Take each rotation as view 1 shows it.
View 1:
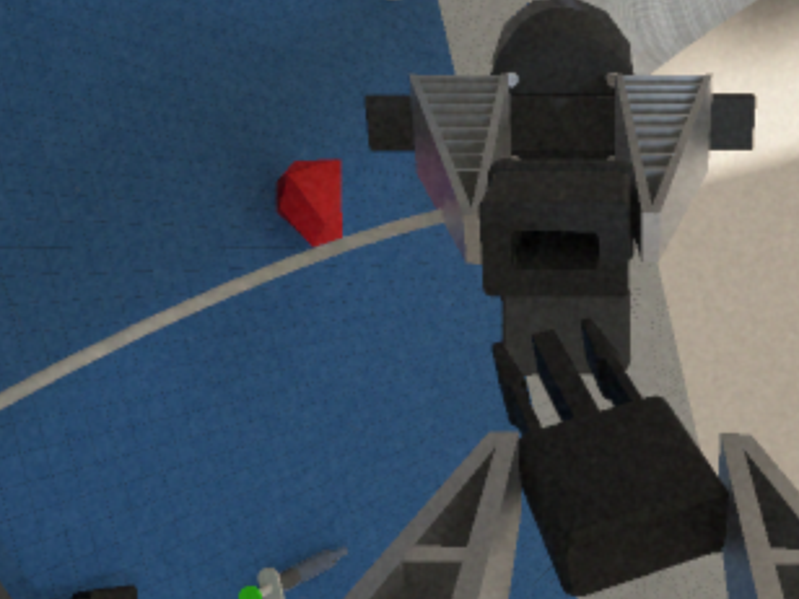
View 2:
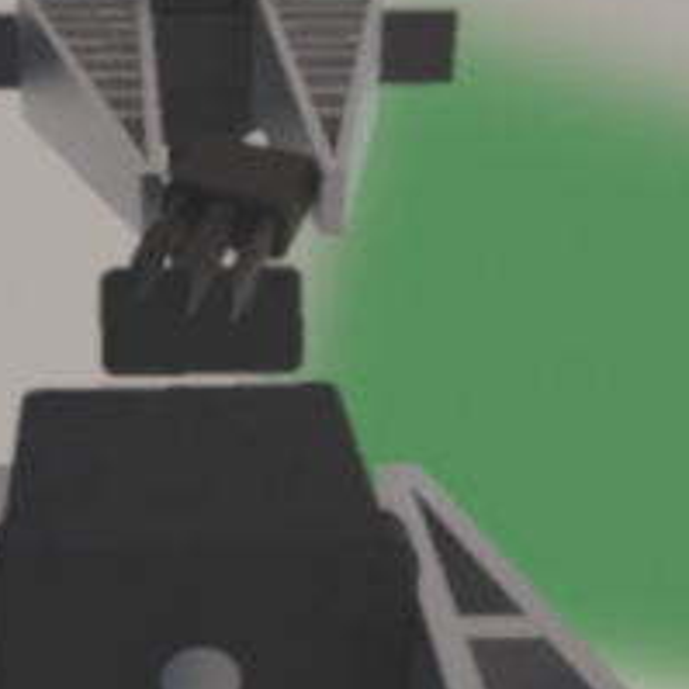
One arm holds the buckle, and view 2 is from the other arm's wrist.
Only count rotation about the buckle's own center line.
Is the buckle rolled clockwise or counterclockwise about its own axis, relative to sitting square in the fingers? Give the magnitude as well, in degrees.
Counterclockwise, 6°
